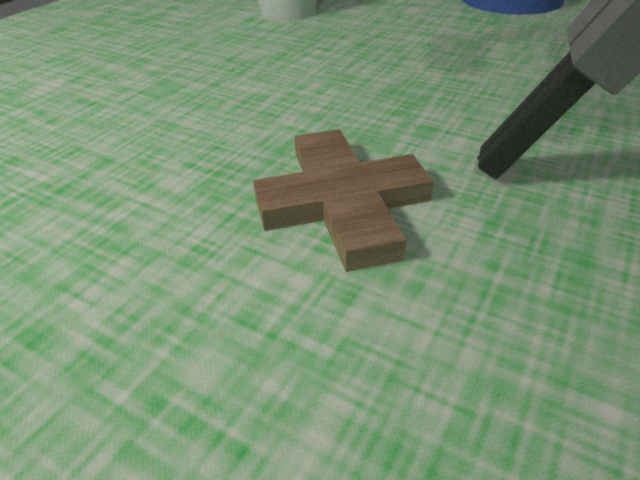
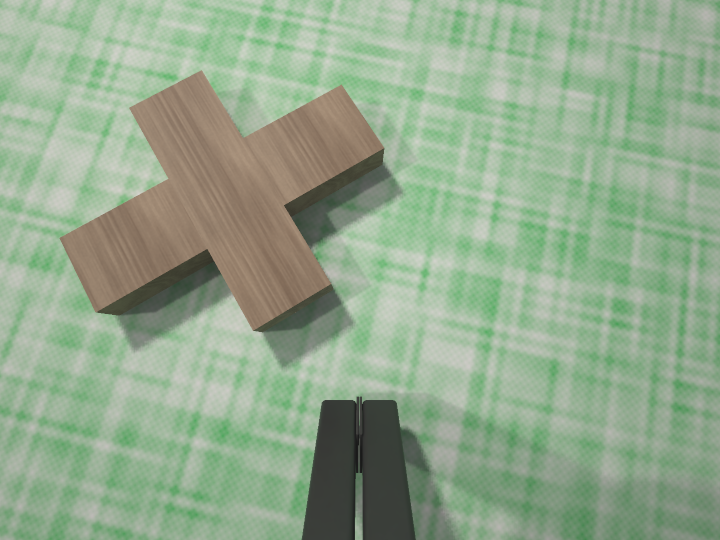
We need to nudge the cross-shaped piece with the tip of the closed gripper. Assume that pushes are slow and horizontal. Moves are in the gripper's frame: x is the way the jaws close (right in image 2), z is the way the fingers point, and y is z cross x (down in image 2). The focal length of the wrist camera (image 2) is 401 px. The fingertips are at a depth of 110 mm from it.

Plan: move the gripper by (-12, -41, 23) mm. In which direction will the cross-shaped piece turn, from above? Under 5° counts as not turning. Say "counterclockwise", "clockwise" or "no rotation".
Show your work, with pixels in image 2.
The push goes from (359, 414) to (319, 249).
In image 2, it goes mostly up.
The center of mass is at (231, 198).
The push's line passes right of the center of mass.
Pushing up, right of the center of mass, turns it counterclockwise.
Answer: counterclockwise

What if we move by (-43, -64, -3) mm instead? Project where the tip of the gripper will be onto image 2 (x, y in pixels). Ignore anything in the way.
(161, 173)
